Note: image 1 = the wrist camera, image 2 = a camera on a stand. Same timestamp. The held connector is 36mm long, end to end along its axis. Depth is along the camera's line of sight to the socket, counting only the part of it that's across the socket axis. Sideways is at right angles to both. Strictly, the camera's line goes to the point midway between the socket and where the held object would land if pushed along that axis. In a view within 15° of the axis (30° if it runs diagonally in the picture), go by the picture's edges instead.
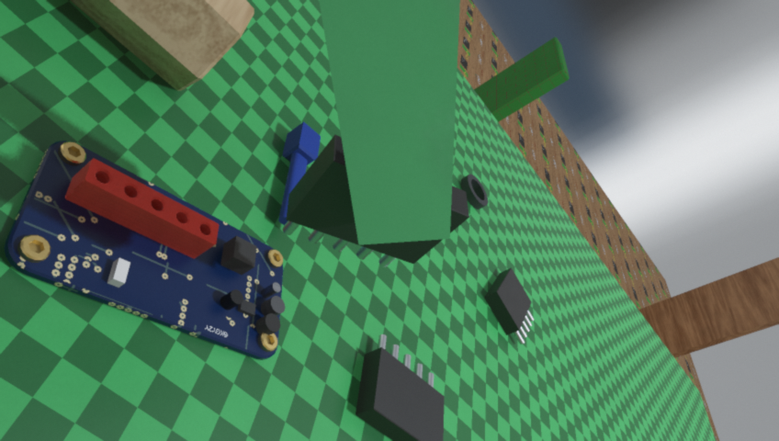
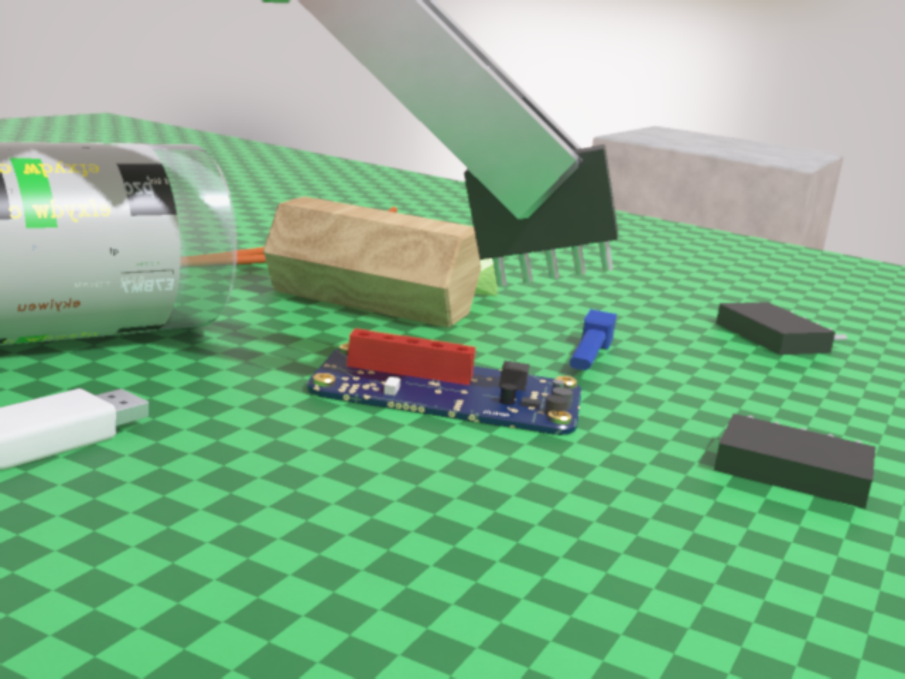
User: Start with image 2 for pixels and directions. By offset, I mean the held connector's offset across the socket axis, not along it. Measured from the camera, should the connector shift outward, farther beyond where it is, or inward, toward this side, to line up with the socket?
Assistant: Outward

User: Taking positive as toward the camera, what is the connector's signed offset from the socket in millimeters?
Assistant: +12.5 mm

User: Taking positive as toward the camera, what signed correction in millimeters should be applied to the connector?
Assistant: -12.5 mm

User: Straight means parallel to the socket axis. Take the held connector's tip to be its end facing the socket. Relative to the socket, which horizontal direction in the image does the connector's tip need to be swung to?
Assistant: Left

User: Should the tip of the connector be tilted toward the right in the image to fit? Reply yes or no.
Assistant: no

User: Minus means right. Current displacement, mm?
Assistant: -41.0 mm

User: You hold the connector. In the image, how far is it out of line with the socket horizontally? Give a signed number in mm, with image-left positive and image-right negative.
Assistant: -41.0 mm
